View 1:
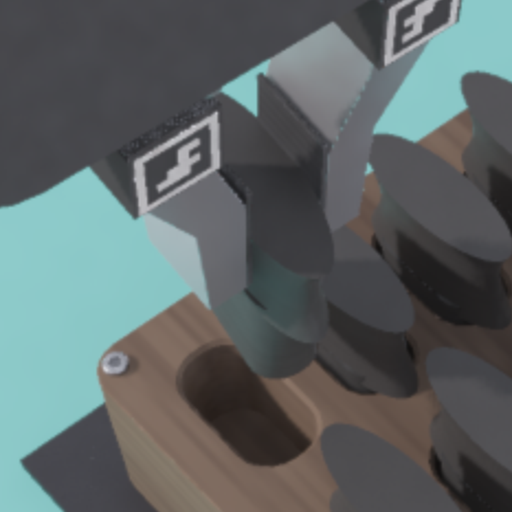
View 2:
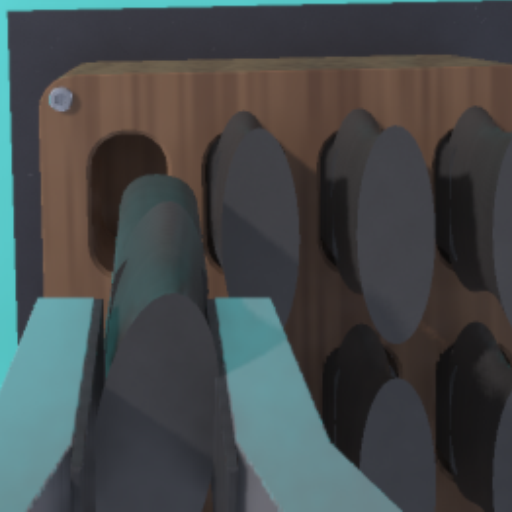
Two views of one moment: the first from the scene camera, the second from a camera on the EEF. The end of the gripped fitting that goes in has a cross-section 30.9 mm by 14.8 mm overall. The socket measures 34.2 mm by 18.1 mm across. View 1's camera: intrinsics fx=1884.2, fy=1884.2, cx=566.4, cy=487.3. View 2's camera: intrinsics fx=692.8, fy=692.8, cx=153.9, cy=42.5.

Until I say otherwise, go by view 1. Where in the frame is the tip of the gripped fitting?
(257, 317)

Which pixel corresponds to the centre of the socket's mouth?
(248, 401)

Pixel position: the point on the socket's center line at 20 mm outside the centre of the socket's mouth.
(237, 348)

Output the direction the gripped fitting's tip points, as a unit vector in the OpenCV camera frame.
[-0.15, 0.39, 0.91]

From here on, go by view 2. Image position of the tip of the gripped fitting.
(153, 244)

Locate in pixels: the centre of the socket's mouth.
(129, 206)

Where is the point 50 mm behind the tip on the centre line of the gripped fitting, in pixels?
(154, 441)

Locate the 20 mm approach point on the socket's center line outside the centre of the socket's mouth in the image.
(126, 233)

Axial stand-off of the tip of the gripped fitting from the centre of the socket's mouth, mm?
26 mm

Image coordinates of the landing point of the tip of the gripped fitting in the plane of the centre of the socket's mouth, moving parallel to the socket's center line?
(154, 207)

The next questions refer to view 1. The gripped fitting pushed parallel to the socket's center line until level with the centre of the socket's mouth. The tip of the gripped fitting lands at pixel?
(270, 387)

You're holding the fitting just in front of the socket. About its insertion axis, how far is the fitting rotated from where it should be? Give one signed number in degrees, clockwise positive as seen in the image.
+8°

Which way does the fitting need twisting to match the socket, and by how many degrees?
Counterclockwise, 8°

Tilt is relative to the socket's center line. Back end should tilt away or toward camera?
away

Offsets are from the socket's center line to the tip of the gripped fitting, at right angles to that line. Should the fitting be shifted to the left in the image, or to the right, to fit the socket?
It should be shifted to the left.

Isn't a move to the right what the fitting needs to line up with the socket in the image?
No

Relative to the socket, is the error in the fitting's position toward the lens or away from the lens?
Away from the lens

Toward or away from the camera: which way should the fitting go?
Toward the camera

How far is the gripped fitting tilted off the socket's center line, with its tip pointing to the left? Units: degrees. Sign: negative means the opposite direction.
5

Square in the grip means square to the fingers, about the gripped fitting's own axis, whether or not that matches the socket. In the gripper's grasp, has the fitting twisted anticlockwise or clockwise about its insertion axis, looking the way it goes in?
Clockwise

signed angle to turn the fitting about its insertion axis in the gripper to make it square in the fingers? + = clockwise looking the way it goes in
-7°

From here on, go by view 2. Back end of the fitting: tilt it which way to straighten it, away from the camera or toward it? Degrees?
Toward the camera, 10°
